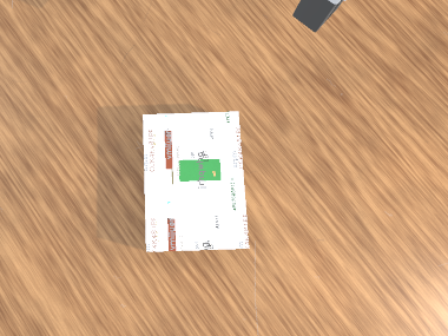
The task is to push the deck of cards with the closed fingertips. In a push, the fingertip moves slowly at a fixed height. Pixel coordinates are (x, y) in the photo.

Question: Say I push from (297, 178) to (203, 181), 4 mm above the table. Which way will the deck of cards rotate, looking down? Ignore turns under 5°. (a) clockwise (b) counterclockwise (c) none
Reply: c

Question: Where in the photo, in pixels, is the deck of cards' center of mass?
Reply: (192, 181)

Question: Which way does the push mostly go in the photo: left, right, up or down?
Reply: left
